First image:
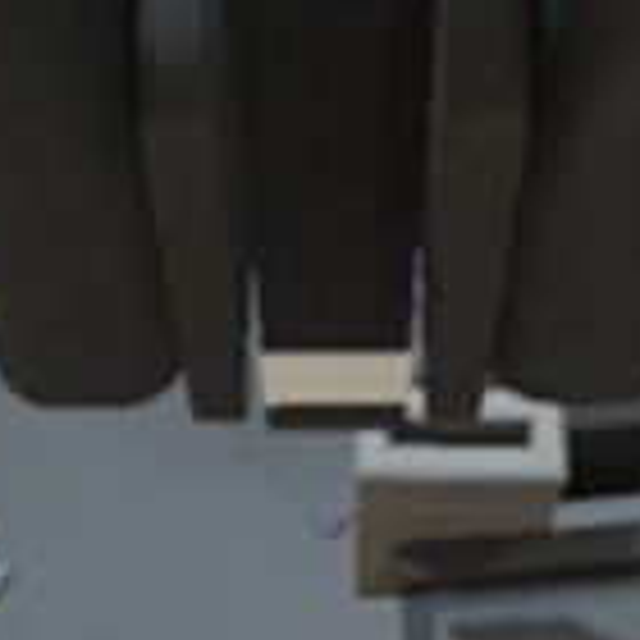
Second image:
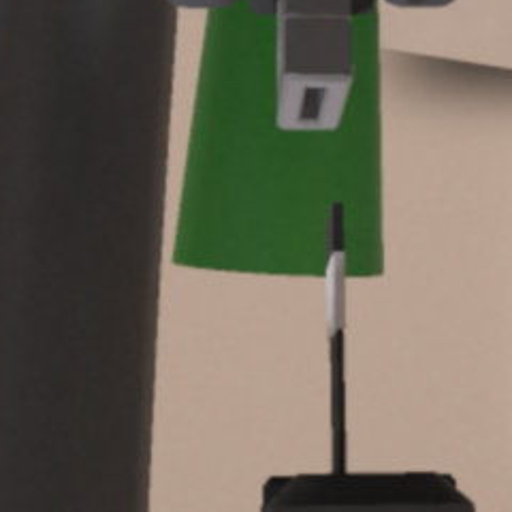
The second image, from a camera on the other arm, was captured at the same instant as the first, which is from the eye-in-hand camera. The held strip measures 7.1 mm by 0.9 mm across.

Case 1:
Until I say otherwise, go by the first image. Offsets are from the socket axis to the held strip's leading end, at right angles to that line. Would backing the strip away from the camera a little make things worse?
No
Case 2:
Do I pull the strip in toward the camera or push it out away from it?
Push it out away from the camera, 3 mm.
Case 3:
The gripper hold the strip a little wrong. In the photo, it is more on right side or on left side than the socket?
Left side
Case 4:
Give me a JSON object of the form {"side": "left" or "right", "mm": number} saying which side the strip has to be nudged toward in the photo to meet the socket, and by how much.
{"side": "right", "mm": 7}
